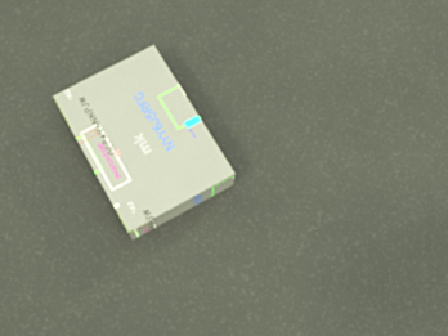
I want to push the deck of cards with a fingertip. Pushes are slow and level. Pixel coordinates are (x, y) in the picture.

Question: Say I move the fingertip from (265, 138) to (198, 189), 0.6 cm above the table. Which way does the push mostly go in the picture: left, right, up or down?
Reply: left

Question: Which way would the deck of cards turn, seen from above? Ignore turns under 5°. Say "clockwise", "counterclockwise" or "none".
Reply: clockwise
